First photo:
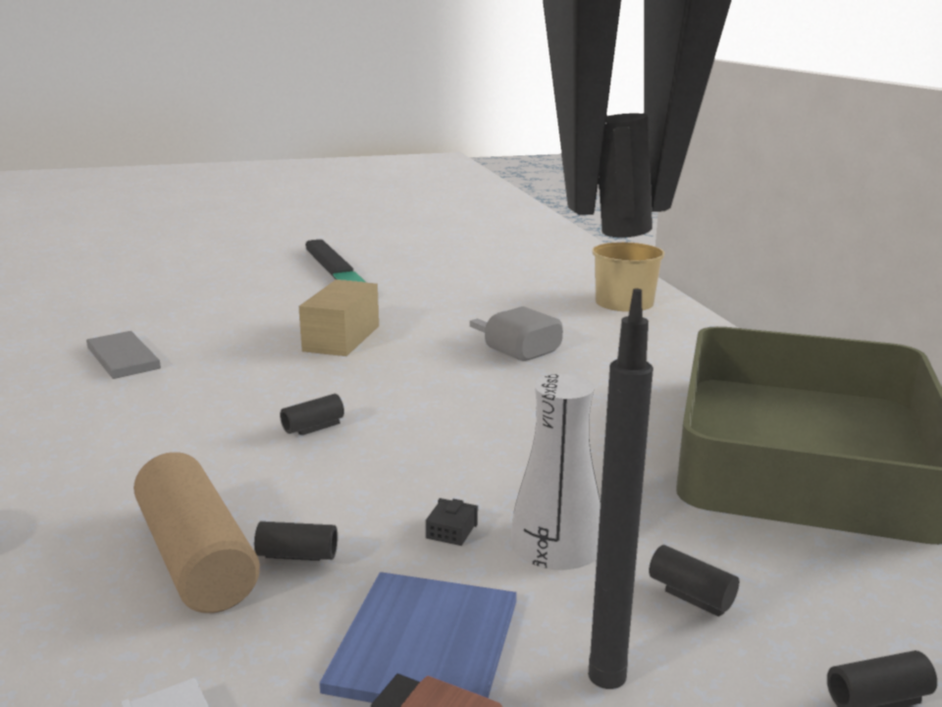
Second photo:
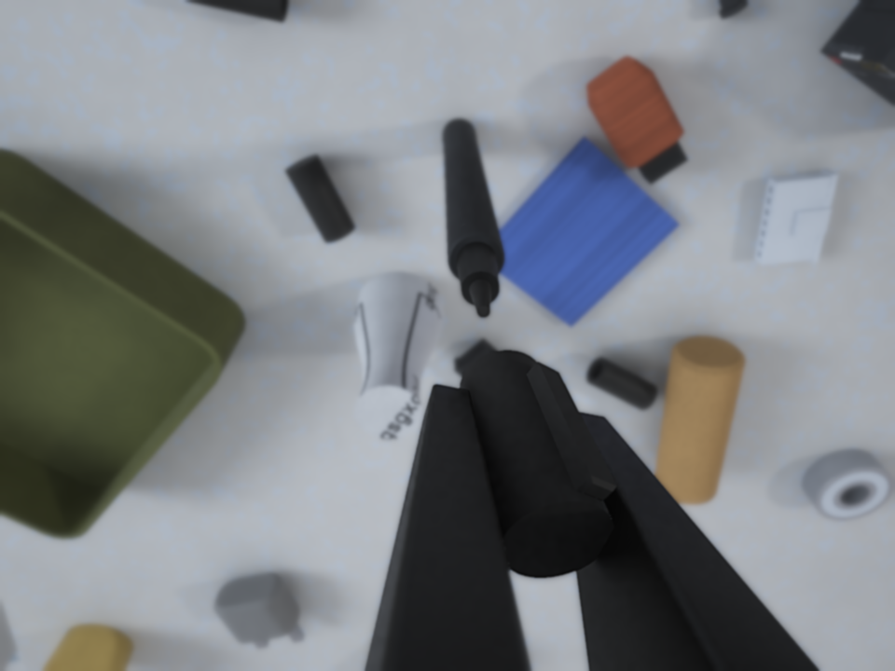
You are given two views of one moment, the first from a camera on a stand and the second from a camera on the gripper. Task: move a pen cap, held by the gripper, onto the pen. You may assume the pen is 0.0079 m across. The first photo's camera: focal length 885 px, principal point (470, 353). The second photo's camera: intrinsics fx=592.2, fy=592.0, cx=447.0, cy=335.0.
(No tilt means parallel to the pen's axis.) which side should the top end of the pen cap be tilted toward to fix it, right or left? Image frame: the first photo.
right
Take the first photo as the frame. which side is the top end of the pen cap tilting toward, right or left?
left
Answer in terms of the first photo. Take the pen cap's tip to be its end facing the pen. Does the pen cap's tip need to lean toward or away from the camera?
It needs to lean toward the camera.
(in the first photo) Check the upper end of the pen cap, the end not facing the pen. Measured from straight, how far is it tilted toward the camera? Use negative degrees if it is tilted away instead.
3°
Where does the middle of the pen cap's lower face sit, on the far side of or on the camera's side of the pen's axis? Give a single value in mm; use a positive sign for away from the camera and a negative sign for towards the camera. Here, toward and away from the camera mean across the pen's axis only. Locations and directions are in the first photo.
2
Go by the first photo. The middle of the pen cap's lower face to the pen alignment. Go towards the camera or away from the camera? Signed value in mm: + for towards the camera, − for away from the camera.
2
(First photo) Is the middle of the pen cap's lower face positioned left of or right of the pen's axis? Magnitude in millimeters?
left, 4 mm
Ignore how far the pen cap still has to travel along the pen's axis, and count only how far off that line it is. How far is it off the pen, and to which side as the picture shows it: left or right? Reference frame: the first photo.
4 mm to the left
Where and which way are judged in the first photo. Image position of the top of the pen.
(637, 289)
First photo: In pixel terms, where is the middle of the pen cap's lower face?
(627, 230)
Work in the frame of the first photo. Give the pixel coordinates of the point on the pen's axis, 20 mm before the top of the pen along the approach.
(643, 212)
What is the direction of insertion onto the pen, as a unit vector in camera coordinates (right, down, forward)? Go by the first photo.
[0.00, 0.93, 0.38]
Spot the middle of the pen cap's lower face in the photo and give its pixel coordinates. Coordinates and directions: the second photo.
(501, 383)
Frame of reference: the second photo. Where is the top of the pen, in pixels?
(483, 312)
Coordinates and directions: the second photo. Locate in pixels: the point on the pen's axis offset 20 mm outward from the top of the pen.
(493, 383)
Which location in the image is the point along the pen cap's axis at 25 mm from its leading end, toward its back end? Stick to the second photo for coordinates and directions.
(548, 518)
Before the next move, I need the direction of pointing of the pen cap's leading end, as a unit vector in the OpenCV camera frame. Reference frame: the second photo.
[-0.14, -0.54, 0.83]
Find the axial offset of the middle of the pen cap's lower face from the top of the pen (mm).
15 mm
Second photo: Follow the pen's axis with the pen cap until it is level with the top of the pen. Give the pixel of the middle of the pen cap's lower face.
(492, 332)
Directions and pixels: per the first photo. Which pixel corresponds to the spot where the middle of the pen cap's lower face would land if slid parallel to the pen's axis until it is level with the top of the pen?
(623, 286)
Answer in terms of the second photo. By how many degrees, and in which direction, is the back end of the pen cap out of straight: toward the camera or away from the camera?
3°, away from the camera
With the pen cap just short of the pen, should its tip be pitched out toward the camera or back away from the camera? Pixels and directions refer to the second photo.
Back away from the camera
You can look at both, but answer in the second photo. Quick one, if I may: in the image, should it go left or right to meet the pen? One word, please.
left
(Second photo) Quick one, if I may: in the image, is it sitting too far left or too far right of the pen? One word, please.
right
